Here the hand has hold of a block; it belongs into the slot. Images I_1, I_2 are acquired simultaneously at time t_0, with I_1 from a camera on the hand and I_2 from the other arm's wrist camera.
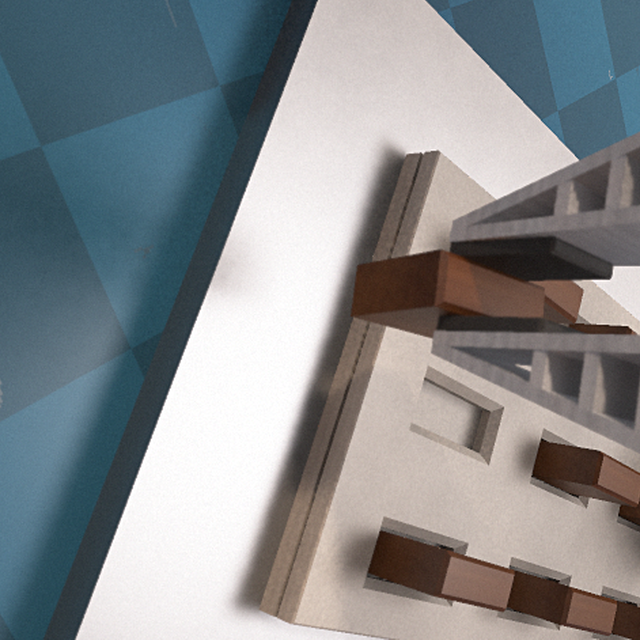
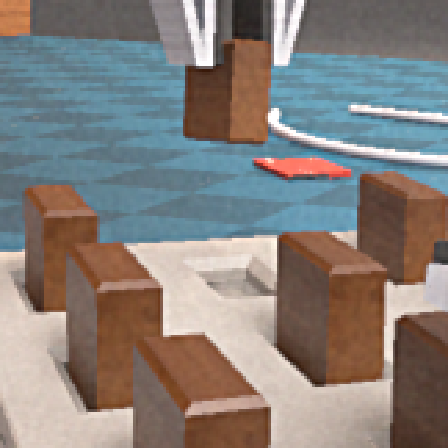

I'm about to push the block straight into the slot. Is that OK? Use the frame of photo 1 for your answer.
Not yet. Tilt the block's rear end 6.0° toward the bottom of the picture and 5.5° further from the camera, pivoting on its leading end. Roll it 9.5° clockwise, as seen from its rear end. Shift the block 0.0199 m toward the bottom of the picture and 0.0399 m further from the camera. Then push it straight in.
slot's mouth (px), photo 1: [459, 417]
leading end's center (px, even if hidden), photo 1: [405, 307]
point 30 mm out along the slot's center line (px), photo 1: [578, 436]
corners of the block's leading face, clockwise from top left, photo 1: [357, 272], [452, 302], [448, 339], [352, 312]
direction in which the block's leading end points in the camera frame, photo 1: [-0.69, 0.09, 0.72]
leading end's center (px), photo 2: [223, 142]
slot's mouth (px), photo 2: [239, 275]
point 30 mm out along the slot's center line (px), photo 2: [241, 112]
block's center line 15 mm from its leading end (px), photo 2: [227, 71]
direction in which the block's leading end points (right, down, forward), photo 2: [-0.06, 1.00, 0.03]
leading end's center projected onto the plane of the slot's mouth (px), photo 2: [222, 223]
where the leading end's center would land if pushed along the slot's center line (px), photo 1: [335, 304]
